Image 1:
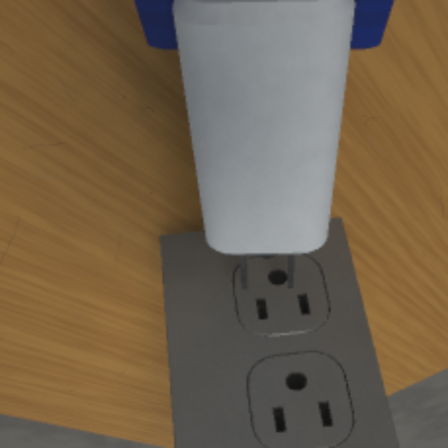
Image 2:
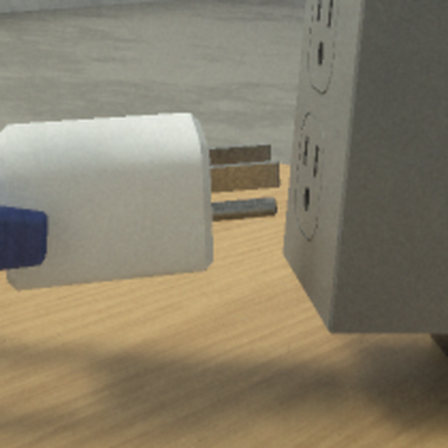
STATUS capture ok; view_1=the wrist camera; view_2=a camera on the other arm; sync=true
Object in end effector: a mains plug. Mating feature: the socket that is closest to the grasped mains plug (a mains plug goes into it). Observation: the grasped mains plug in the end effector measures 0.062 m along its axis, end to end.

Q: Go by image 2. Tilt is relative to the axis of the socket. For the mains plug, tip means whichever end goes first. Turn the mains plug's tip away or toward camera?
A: away

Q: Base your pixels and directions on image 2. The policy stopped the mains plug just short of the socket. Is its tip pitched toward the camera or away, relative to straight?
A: Its tip is pitched toward the camera.

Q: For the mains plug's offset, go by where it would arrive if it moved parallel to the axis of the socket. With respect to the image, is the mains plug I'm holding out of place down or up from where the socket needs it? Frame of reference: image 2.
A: down

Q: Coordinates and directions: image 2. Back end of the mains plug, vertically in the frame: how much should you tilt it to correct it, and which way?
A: 7°, up

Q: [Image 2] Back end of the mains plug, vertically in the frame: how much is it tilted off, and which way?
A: 7°, down

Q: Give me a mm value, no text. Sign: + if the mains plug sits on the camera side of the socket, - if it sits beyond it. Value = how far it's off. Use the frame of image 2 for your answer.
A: 3.5

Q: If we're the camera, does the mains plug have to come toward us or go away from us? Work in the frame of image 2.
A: away from us
